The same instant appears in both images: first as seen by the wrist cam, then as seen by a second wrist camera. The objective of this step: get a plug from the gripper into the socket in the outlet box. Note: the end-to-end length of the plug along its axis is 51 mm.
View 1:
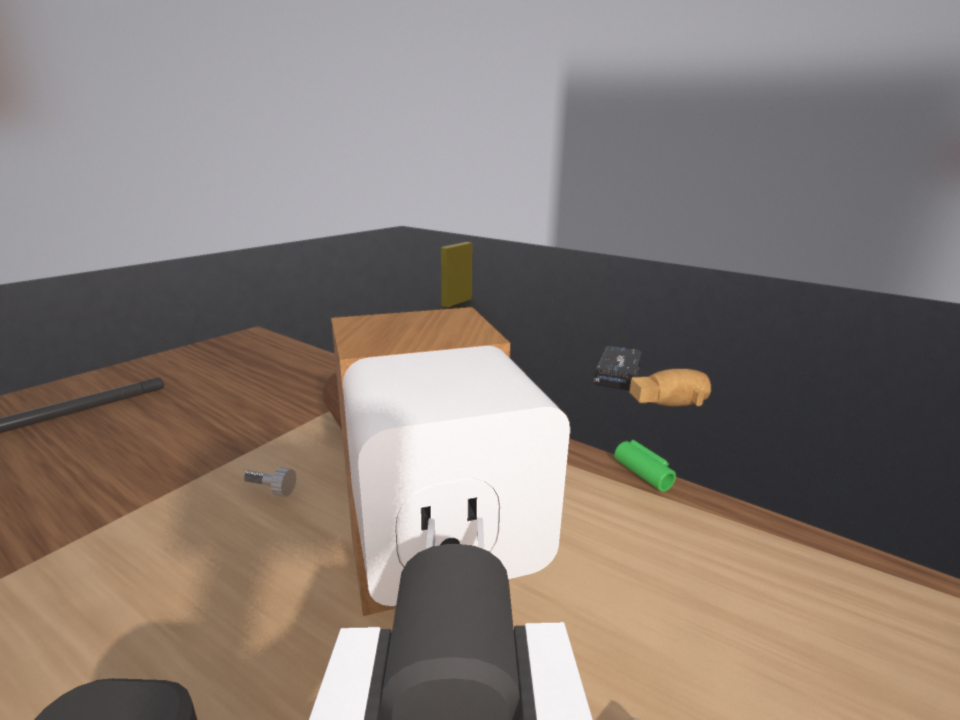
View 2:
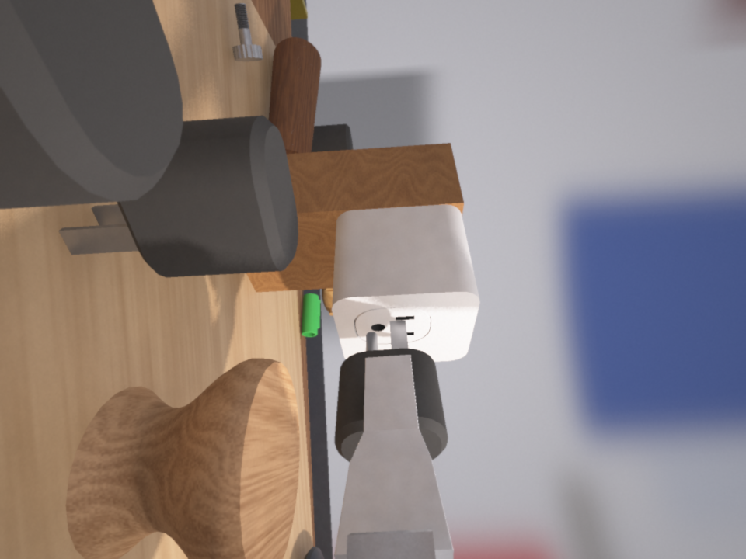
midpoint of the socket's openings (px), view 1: (449, 529)
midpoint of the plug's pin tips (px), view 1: (456, 542)
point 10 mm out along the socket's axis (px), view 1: (459, 554)
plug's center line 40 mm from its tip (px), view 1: (453, 682)
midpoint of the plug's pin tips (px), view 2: (386, 334)
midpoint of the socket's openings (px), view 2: (392, 326)
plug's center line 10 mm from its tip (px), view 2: (386, 351)
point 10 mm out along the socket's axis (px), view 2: (393, 348)
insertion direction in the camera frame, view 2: [-0.02, -0.79, 0.61]
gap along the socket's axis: 2.4 mm
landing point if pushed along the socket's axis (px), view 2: (385, 328)
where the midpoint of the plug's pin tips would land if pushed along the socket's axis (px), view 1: (454, 536)

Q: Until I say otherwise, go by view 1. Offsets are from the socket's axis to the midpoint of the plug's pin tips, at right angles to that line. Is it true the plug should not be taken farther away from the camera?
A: Yes

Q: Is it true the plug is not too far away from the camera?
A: No

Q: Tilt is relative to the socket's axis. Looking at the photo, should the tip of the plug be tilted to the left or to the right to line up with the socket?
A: To the left.

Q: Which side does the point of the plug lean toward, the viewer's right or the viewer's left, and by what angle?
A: The viewer's right, 16°

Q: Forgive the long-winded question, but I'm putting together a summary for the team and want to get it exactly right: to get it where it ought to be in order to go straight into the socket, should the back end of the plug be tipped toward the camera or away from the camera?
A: Away

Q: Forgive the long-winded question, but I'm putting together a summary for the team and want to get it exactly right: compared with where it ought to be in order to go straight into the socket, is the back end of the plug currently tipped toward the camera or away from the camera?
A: Toward

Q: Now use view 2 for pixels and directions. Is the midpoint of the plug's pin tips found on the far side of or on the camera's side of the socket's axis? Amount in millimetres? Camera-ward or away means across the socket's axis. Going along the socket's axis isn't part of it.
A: far side, 1.4 mm

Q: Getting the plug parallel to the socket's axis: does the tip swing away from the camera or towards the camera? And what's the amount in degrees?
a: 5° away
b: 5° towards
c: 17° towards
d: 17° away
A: c

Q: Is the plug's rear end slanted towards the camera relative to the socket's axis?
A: yes
